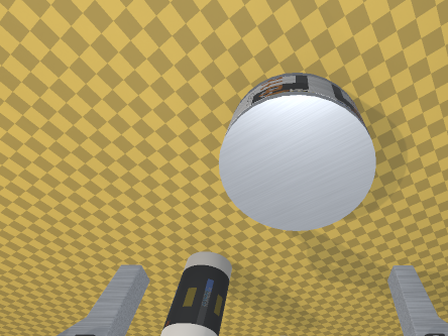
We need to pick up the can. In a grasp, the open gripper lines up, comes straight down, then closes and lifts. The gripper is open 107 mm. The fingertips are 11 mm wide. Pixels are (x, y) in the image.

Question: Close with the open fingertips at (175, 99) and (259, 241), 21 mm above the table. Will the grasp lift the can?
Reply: No
